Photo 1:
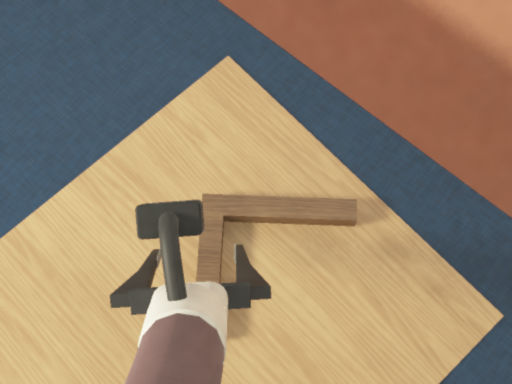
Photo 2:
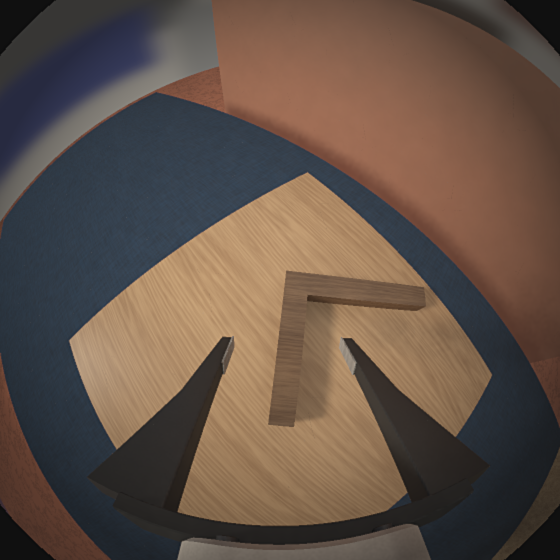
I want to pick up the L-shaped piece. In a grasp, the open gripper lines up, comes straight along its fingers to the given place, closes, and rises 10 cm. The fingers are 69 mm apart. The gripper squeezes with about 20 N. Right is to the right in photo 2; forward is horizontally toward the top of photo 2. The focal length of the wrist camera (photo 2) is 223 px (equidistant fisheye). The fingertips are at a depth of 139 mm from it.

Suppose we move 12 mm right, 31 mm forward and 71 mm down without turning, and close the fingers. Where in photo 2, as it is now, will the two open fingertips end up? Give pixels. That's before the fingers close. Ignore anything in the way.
(261, 319) and (330, 319)

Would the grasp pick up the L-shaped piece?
Yes.

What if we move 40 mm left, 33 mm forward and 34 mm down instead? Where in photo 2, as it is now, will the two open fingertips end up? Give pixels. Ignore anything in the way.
(197, 305) and (278, 308)

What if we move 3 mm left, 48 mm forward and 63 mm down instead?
(245, 299) and (316, 300)

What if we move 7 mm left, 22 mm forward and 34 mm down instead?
(234, 319) and (318, 321)

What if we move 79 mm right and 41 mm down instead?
(337, 346) and (406, 341)
